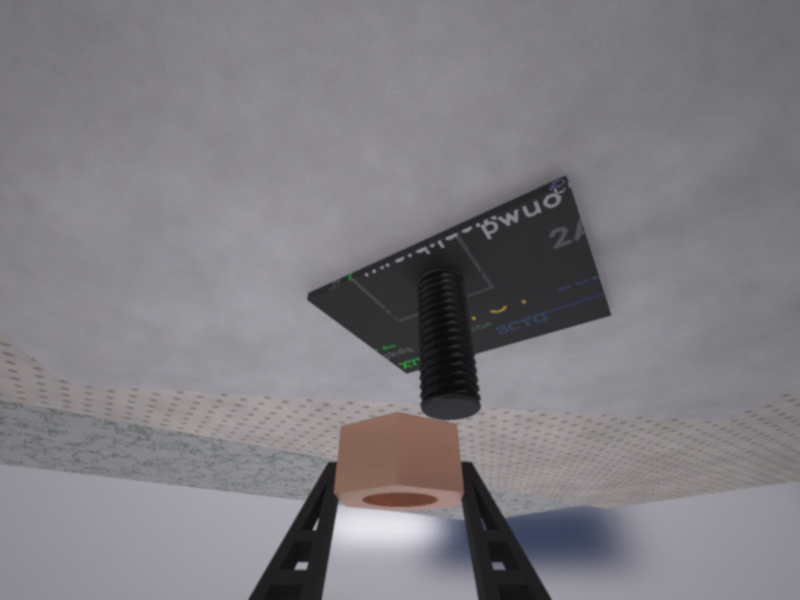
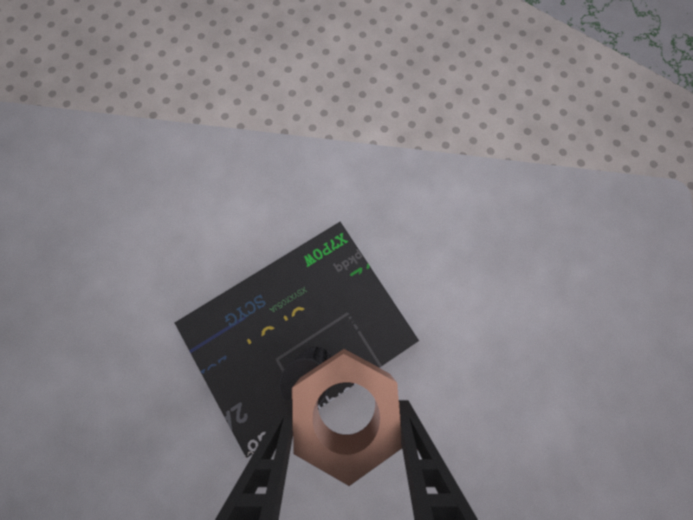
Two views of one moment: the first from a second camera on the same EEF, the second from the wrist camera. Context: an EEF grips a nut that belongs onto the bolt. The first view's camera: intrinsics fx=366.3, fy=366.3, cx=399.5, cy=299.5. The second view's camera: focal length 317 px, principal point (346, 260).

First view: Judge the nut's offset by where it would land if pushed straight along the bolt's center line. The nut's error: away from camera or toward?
Toward the camera.
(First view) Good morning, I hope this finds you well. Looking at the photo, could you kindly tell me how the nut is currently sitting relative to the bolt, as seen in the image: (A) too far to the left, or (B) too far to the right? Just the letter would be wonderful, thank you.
A
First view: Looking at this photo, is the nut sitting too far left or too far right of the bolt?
It's sitting too far left.
